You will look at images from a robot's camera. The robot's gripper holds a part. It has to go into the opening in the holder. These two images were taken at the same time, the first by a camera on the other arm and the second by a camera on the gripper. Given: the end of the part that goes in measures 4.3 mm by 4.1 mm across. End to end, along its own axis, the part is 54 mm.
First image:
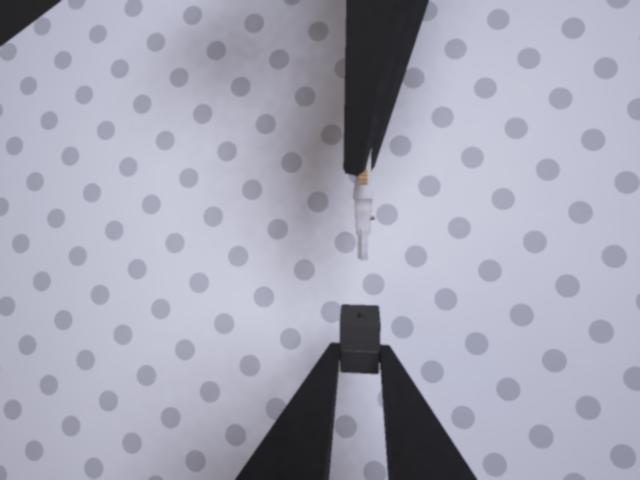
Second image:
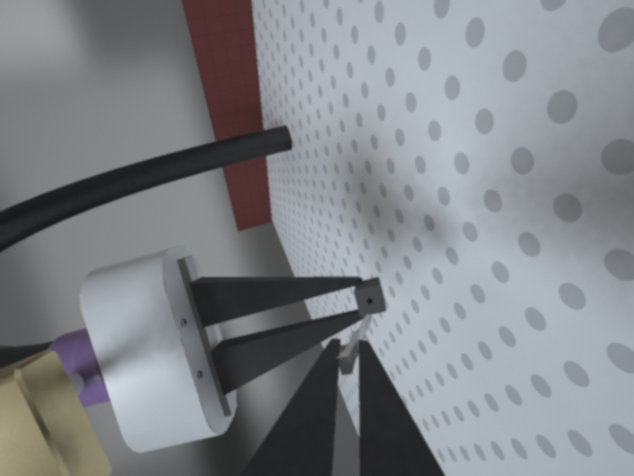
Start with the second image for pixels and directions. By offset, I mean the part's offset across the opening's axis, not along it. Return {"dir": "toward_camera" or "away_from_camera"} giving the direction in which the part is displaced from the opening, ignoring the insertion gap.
{"dir": "away_from_camera"}
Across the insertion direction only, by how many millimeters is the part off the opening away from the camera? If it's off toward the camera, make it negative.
+1 mm
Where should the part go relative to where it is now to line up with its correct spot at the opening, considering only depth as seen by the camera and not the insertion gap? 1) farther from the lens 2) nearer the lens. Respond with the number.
2
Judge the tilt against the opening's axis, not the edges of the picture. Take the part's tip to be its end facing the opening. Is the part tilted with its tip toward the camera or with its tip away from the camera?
It's tilted 2° with its tip toward the camera.
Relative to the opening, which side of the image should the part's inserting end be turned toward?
Left
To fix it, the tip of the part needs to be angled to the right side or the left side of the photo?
It needs to be angled to the left side.
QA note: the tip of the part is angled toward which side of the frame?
Right
